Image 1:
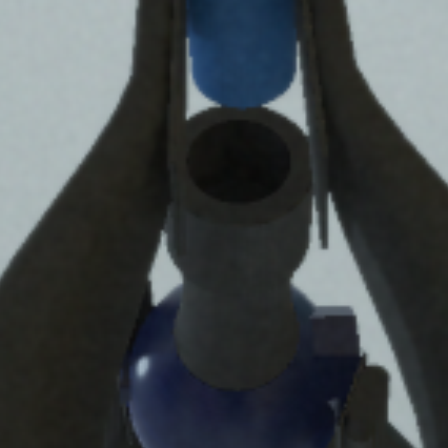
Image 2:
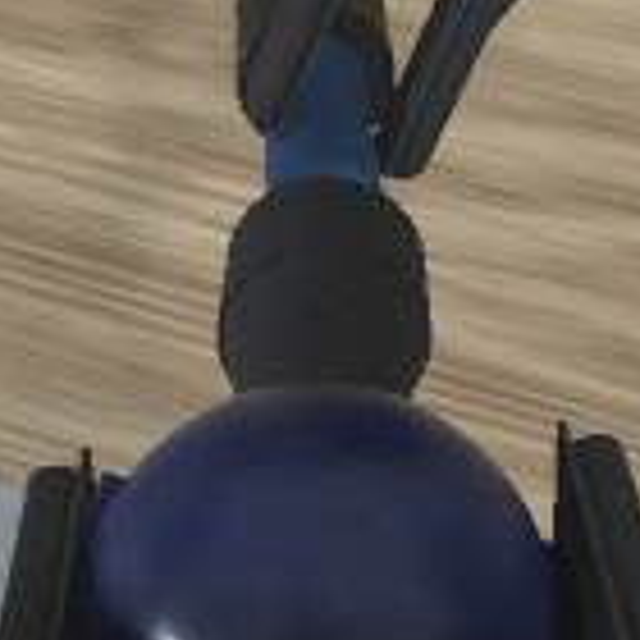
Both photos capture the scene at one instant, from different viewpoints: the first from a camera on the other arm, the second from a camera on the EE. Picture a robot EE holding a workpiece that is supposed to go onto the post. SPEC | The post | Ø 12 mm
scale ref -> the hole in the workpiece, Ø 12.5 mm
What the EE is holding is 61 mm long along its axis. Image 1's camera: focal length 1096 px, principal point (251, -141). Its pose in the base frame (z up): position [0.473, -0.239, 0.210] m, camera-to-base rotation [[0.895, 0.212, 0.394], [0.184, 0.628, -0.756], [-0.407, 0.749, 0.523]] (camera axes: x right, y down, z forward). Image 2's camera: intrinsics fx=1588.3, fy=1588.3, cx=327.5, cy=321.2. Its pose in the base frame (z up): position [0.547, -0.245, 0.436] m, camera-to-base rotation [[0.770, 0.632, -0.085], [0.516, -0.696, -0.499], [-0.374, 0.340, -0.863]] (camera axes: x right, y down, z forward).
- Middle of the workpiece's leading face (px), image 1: (238, 160)
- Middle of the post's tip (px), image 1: (243, 68)
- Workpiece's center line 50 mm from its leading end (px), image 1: (235, 384)
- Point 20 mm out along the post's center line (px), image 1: (249, 182)
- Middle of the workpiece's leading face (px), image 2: (325, 264)
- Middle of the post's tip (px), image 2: (325, 214)
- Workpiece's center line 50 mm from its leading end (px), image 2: (316, 626)
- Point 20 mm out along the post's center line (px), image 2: (332, 315)
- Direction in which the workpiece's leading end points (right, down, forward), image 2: [0.01, -0.51, 0.86]
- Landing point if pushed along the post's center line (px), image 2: (321, 198)
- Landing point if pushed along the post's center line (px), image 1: (234, 78)
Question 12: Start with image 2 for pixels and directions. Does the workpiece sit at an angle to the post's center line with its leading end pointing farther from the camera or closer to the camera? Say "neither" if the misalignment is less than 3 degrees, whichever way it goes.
neither
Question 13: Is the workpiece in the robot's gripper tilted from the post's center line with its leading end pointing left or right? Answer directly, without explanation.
Right
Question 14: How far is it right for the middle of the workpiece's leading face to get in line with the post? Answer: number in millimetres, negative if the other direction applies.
0
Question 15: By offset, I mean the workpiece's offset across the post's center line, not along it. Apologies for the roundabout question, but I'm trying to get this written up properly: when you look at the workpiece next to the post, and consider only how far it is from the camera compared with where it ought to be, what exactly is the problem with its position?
It's too close to the camera
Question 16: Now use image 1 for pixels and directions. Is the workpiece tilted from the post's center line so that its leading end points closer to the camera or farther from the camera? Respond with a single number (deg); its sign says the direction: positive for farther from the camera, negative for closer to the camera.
-1
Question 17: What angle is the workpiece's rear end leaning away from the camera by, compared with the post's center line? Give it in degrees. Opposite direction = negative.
1
